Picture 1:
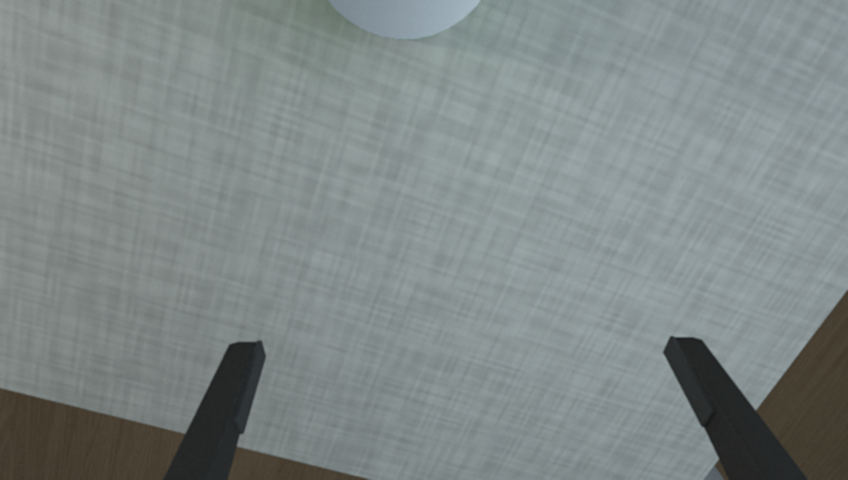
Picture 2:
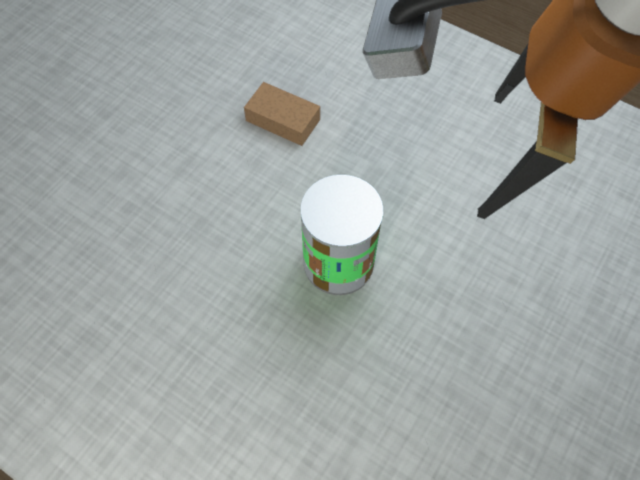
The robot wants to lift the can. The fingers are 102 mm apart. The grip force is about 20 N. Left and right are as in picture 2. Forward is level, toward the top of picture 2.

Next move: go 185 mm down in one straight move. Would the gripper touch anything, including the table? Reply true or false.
false
